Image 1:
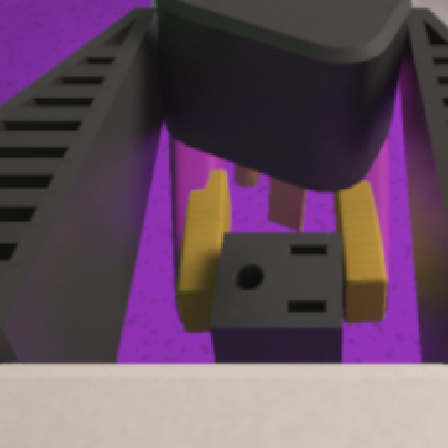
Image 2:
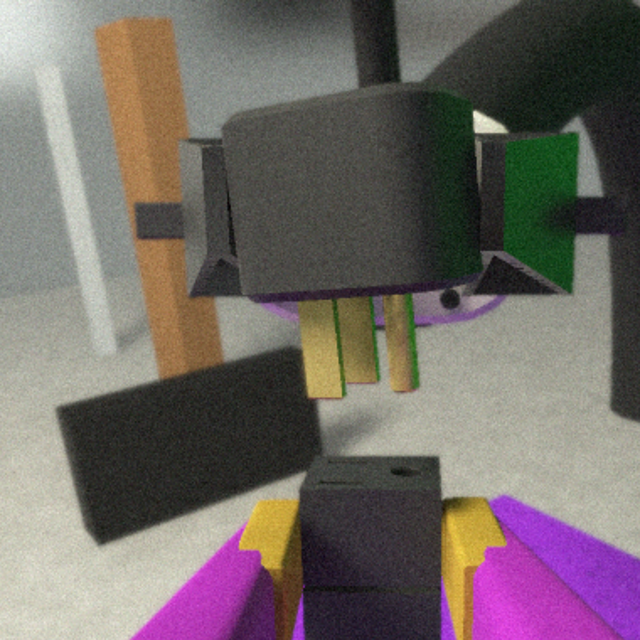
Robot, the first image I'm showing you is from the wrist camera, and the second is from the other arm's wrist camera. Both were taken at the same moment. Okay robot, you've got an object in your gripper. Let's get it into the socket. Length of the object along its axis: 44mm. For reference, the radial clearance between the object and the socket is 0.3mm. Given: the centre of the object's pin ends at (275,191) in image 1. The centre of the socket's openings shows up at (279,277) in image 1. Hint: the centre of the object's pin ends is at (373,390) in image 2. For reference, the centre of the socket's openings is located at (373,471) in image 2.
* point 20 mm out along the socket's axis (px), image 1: (274,204)
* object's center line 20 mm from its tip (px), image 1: (279,108)
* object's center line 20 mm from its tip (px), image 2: (361,268)
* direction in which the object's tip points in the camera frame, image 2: [0.09, 0.97, 0.23]
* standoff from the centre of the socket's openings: 15.9 mm
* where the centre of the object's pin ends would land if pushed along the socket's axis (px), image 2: (374,482)
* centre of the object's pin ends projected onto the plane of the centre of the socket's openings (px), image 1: (278,247)

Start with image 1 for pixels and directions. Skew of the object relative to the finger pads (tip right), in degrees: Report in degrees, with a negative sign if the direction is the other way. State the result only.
-4.7

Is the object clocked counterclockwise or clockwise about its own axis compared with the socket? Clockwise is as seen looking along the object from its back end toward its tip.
clockwise

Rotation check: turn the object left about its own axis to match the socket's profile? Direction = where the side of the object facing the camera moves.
no

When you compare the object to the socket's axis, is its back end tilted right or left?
right

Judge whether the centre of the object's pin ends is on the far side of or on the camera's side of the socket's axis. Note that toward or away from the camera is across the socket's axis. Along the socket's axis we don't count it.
far side
